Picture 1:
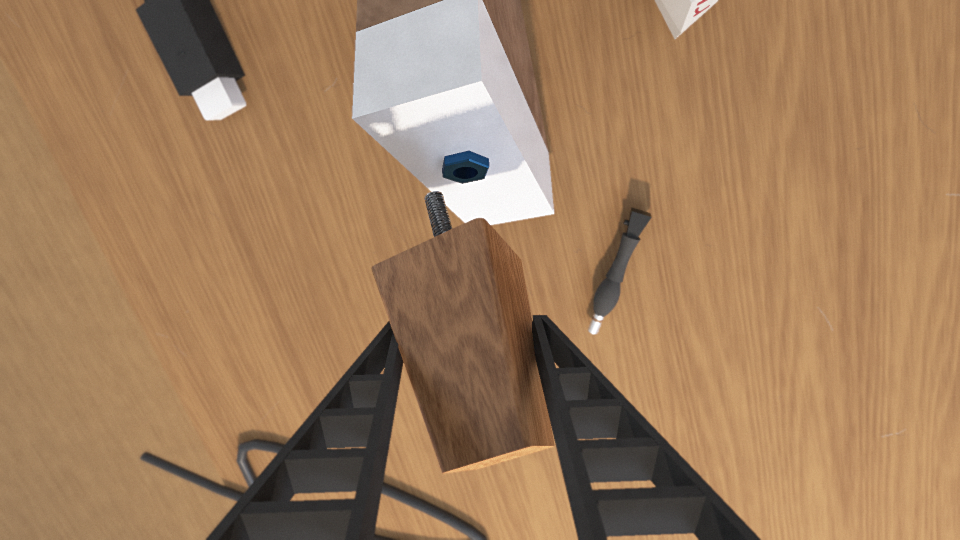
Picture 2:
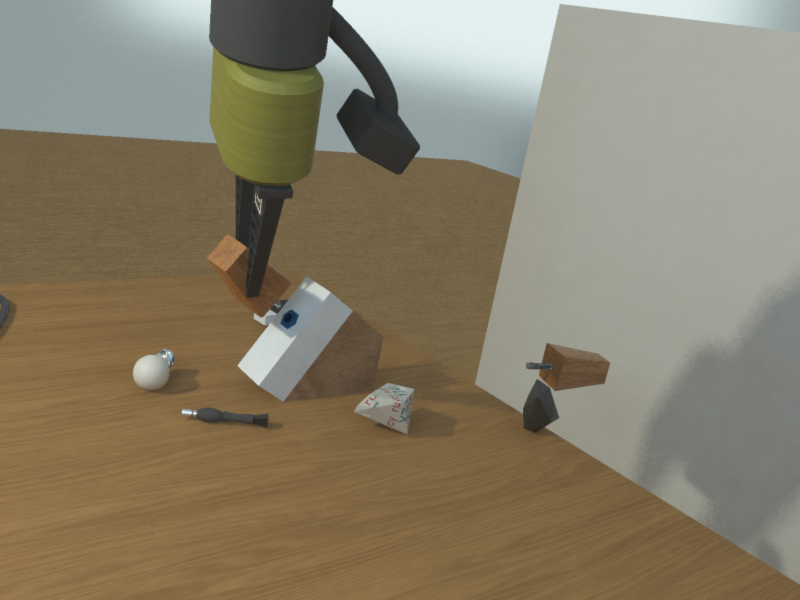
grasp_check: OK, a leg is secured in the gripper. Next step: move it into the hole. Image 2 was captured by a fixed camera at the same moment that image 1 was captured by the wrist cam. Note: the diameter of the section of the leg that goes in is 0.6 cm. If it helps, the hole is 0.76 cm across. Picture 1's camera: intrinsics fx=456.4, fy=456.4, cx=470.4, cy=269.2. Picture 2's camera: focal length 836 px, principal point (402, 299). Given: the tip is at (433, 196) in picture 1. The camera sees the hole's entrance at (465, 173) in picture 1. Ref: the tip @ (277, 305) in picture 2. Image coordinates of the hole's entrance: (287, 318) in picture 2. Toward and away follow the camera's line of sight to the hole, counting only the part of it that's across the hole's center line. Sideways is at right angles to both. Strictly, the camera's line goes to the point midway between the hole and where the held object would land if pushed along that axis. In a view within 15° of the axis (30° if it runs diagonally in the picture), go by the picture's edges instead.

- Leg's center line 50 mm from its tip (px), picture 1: (474, 354)
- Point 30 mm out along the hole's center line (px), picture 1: (468, 268)
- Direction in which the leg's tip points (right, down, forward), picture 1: [-0.24, -0.86, 0.44]
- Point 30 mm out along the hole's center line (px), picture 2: (260, 297)
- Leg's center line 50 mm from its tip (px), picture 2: (244, 271)
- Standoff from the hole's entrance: 7.1 mm
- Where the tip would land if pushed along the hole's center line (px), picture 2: (284, 310)
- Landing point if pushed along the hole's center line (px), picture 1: (433, 175)

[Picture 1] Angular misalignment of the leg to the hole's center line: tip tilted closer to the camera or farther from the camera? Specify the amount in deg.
Farther, 11°

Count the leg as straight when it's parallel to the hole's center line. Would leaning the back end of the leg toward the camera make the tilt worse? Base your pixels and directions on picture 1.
Yes

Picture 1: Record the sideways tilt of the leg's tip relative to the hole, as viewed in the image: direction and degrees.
Left, 12°

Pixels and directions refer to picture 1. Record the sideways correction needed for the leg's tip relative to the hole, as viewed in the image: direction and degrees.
Right, 12°

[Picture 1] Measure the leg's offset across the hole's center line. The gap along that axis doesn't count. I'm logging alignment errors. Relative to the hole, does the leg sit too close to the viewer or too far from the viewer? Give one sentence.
It sits too far from the viewer.

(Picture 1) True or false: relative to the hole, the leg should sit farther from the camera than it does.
False

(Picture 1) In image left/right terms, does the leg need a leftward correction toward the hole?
No

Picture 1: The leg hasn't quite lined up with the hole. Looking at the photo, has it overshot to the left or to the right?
It has overshot to the left.

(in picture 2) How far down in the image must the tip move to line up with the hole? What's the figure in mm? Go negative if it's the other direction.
2.7

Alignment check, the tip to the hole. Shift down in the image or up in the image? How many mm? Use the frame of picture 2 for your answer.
Down, 2.7 mm

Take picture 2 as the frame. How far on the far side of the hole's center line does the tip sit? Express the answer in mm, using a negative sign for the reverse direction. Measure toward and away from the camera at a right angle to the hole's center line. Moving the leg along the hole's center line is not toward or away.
9.3

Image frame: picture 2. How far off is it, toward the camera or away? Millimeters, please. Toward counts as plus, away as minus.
-9.3 mm
